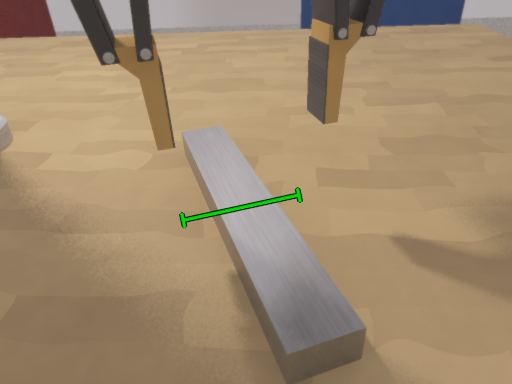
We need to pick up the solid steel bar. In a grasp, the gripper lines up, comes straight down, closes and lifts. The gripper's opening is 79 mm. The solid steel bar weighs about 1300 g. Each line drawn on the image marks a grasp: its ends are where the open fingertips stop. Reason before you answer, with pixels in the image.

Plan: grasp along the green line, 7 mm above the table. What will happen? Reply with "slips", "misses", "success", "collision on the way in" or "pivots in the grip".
Open fingertips: [183, 220] and [298, 195]
Way in: clear.
The fingers overlap it by 13 mm from their tips.
Width at the pads: 34 mm
Once gripped, the pads press on it head-on.
Weight: about 1300 g
Center of mass: [242, 209], 6 mm horizontally from the middle of where it's gripped
The pads can hold that.
Answer: success
